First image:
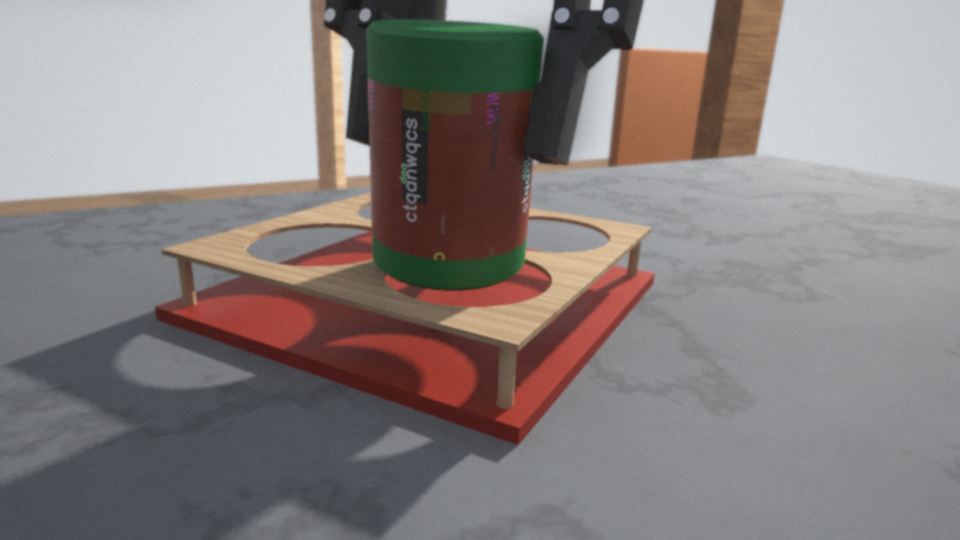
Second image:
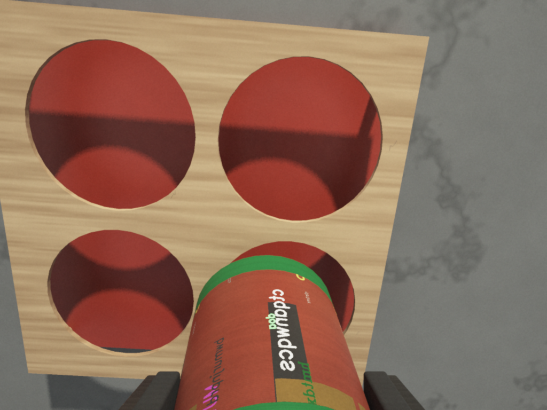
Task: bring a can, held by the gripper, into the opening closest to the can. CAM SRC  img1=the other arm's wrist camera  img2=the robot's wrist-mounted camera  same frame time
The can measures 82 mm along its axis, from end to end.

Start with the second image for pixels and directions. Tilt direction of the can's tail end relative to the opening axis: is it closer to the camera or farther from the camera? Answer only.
Farther

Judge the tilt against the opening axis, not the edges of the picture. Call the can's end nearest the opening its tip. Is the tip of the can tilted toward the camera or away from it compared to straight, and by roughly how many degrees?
Toward the camera, 4.9°

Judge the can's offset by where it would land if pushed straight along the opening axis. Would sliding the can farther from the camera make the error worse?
No

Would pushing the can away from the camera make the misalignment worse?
No

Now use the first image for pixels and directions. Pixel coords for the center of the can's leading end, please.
(449, 259)

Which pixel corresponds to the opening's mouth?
(468, 274)

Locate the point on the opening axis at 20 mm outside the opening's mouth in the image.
(470, 222)

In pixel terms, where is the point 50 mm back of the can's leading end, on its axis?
(453, 125)

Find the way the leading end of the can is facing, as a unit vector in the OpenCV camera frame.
[-0.05, 0.91, 0.42]

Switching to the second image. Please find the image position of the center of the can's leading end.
(264, 311)

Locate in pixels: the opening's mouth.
(284, 306)

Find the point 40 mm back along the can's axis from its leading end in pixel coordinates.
(269, 393)

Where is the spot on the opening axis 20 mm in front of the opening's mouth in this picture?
(286, 336)

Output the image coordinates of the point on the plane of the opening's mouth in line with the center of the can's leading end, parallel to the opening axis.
(264, 305)

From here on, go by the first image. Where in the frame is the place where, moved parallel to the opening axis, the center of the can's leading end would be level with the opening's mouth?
(448, 270)
